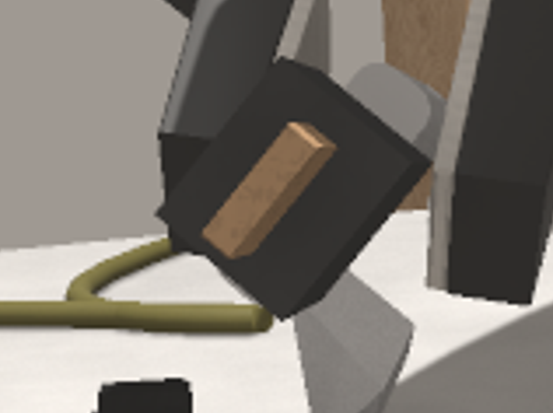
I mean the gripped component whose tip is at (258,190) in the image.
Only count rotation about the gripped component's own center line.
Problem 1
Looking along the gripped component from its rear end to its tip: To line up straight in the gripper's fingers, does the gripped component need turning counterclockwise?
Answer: No
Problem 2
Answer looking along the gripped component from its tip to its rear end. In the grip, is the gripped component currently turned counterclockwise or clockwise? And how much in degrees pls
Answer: Clockwise, 31°
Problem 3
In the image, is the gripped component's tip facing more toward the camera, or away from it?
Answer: Toward
